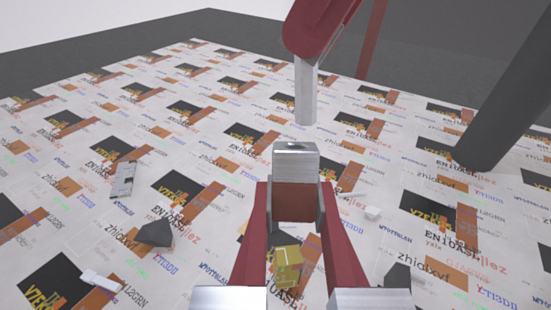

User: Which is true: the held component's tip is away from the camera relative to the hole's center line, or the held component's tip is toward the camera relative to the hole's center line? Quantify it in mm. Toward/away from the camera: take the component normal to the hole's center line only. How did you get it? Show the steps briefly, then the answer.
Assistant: Tip at [305, 123], hole at [295, 145]
Gap along the axis ≈ 5.9 mm
Pushed straight in, it lands at [304, 140]
Its miss has a component of 6.2 px away from the camera
Scale that way ≈ 0.67 px/mm
Offset = 6.2 / 0.67 = 9.3 mm
Final answer: away, 9.3 mm
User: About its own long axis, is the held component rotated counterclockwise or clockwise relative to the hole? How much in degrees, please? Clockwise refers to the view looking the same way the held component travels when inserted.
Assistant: 0 deg
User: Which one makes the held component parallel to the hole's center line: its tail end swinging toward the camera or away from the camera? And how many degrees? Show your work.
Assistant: If it were straight, the held component would be seen about 81° from end-on
It's seen about 74° from end-on
Its tail end leans 81 - 74 = 7° toward the camera, so its tip points away from the camera
Final answer: away, 7 deg
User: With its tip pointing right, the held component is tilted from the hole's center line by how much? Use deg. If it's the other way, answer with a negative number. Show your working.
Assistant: Tip at [305, 123]
20 mm back along its center line: [306, 63]
If it were straight, that would be at [308, 63]
The difference has a component of 2.7 px left
At about 3.09 px/mm, that's 2.7 / 3.09 = 0.9 mm
Its tail end leans asin(0.9 / 20) = 3° that way, so its tip points right
Final answer: +3
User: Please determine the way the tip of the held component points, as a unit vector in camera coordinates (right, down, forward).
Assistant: [0.04, 0.92, 0.40]
